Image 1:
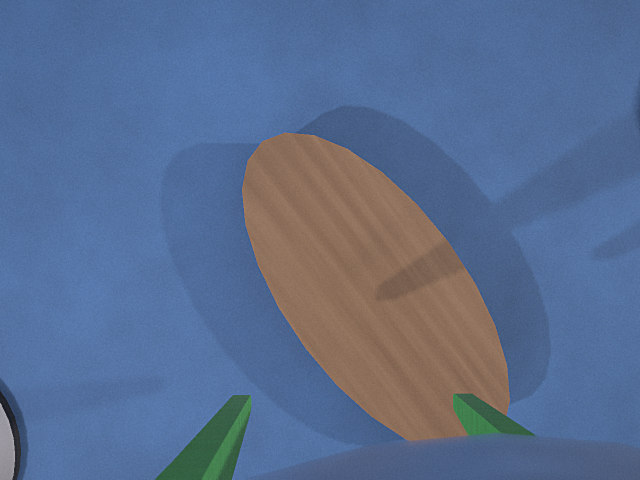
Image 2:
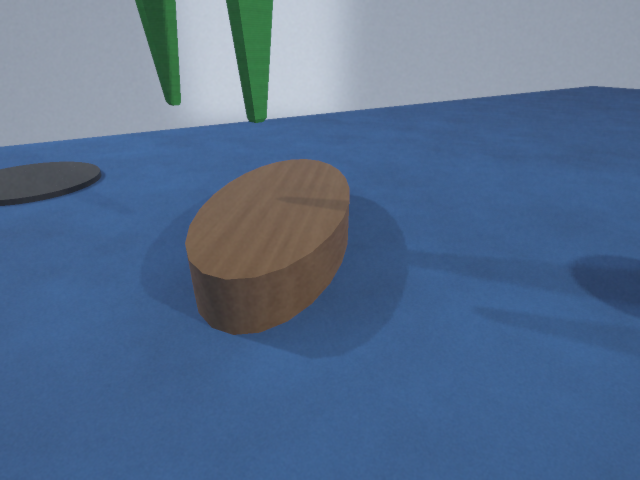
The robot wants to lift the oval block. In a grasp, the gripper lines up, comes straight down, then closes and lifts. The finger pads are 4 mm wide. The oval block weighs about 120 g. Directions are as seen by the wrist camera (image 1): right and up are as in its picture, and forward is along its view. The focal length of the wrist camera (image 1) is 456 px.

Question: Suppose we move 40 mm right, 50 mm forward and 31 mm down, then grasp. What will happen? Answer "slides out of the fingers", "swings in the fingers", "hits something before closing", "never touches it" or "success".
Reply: slides out of the fingers

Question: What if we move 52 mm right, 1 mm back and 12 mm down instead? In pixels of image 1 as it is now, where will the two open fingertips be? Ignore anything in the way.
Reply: [422, 442] and [624, 441]

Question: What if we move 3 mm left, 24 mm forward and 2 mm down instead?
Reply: [253, 385] and [426, 383]

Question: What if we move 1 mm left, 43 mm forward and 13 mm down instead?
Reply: [265, 397] and [419, 396]

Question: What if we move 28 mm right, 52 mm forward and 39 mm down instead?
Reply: [338, 452] and [484, 451]

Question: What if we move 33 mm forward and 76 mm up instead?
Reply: [264, 166] and [427, 165]
